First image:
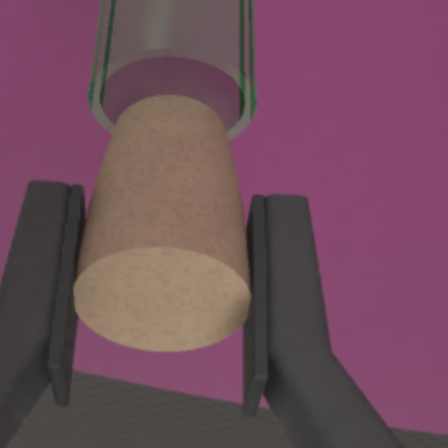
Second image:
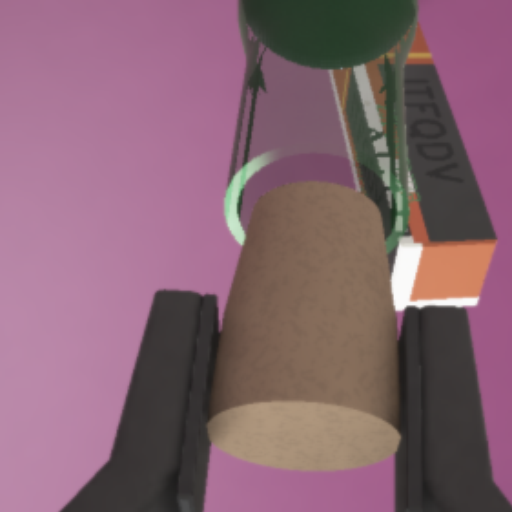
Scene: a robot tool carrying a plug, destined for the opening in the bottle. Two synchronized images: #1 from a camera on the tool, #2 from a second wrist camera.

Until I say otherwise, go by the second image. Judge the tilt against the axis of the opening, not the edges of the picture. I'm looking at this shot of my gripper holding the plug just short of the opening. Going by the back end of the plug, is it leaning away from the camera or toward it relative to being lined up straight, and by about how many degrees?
Away from the camera, 11°

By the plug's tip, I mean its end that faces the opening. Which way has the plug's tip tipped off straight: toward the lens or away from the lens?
Toward the lens, by 11°.

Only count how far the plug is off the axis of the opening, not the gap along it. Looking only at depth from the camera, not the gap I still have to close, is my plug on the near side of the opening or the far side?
It's on the near side.

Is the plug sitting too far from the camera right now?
No

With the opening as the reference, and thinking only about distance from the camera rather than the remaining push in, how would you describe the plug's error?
Closer to the camera than the target
